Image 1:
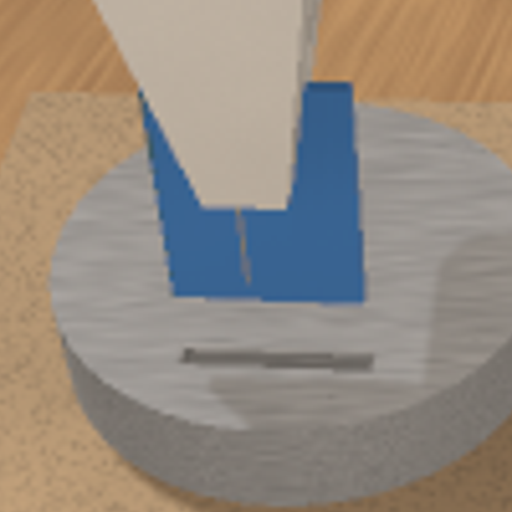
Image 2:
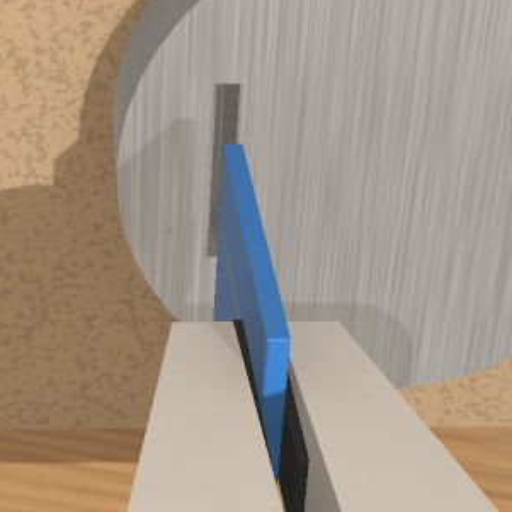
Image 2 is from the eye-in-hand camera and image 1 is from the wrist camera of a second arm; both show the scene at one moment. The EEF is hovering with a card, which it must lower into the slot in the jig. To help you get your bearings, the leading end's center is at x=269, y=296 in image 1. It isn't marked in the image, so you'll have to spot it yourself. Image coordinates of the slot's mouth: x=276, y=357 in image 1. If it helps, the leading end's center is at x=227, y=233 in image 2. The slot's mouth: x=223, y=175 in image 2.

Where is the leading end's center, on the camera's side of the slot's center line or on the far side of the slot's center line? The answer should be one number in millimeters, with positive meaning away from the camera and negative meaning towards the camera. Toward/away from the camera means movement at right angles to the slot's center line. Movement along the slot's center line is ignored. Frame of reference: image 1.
-1.0
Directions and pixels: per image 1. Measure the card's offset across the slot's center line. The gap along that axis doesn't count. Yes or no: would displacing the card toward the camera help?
No
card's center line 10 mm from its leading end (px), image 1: x=262, y=234
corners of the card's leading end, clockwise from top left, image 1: x=175, y=286, x=366, y=295, x=364, y=306, x=172, y=297
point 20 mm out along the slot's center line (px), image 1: x=260, y=239
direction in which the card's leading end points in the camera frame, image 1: [0.03, 0.70, 0.72]
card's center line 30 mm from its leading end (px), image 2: x=266, y=428
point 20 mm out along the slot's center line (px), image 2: x=245, y=276
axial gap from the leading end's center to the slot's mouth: 11.6 mm
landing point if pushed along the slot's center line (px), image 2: x=215, y=178
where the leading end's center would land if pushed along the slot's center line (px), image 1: x=278, y=363
